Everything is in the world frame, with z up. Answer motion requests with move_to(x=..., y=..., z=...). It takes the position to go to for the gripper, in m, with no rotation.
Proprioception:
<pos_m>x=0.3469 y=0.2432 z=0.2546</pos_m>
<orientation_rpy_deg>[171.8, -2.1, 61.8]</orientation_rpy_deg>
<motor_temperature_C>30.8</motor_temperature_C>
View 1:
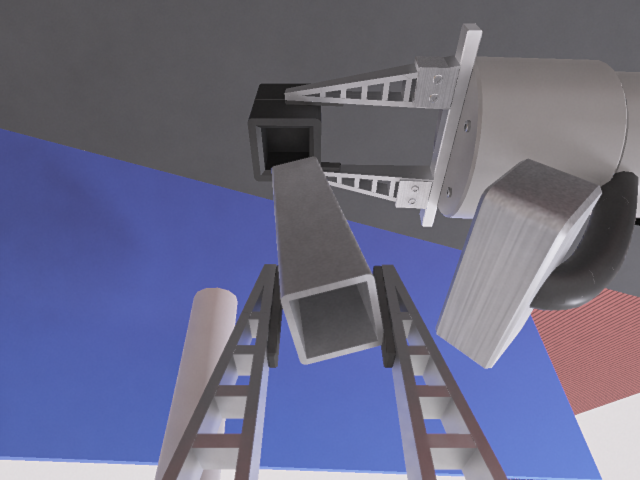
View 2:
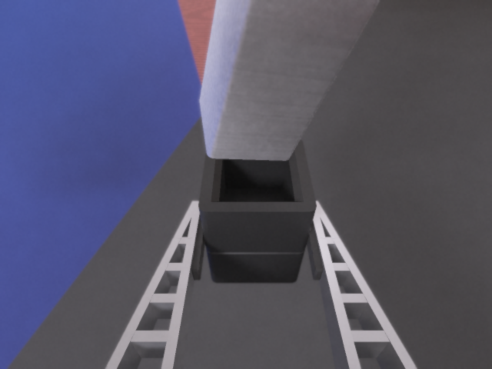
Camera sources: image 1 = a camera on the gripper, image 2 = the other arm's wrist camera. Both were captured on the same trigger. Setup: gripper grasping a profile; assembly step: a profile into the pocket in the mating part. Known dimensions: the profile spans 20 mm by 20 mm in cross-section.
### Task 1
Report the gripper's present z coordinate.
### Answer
0.2546
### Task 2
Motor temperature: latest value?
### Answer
30.8 C
